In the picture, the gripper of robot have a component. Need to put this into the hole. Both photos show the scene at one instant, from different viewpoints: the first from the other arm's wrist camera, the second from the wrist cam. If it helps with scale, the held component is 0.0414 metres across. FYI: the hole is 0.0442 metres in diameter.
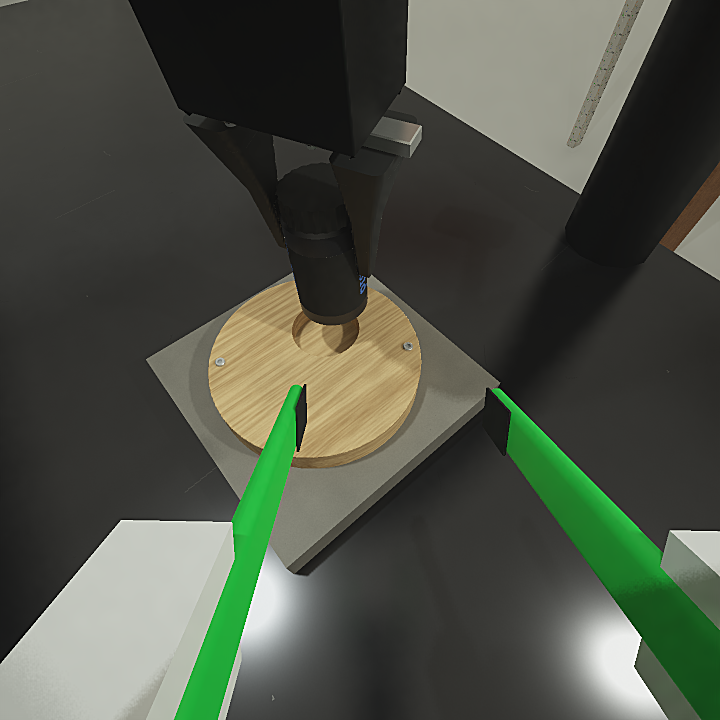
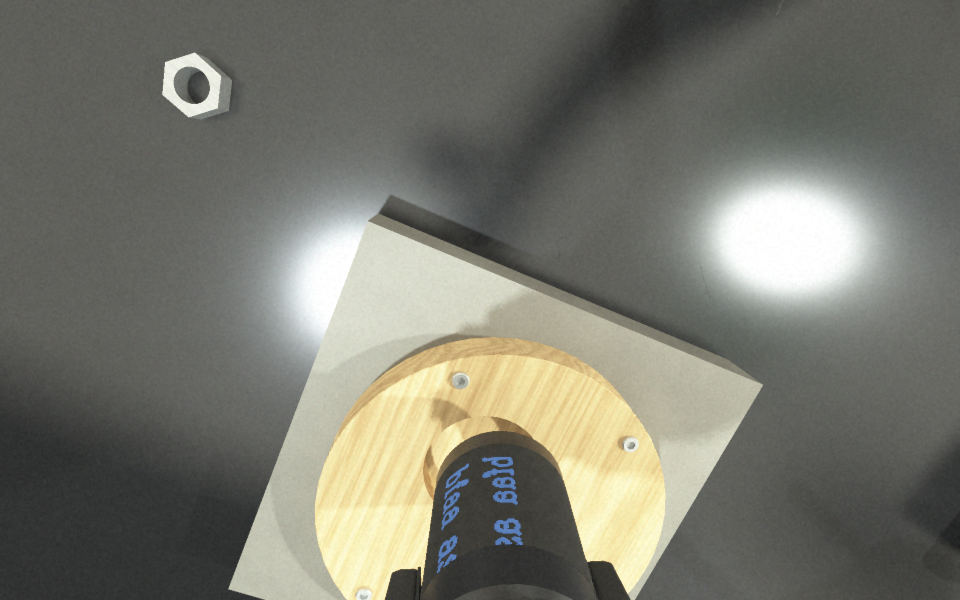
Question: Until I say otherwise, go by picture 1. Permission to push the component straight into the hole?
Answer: No. Tilt the component's tail end 2.8 deg nearer to the camera, pivoting on its leading end. Move the component 8 mm to the left and 4 mm nearer to the camera. Then slide it straight in.
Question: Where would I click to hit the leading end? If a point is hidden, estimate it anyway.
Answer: (334, 301)
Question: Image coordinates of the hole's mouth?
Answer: (325, 328)
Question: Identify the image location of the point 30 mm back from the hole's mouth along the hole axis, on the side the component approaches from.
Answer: (321, 298)
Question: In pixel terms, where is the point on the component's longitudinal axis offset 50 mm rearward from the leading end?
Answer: (324, 235)
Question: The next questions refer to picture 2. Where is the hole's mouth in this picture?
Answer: (483, 470)
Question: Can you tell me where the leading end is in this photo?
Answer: (499, 485)
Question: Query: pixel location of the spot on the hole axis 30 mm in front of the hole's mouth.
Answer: (489, 525)
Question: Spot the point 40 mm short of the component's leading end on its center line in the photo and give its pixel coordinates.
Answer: (505, 578)
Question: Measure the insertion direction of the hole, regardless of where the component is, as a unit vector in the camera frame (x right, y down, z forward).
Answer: [-0.06, -0.26, 0.96]
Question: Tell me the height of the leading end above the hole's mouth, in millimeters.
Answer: 20 mm
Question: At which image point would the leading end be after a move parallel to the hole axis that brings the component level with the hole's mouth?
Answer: (494, 451)
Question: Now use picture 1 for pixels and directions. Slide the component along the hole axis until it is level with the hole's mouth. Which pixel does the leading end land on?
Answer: (336, 322)
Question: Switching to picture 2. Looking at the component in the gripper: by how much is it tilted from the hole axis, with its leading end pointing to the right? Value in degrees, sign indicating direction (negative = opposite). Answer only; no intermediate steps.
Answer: 3.0
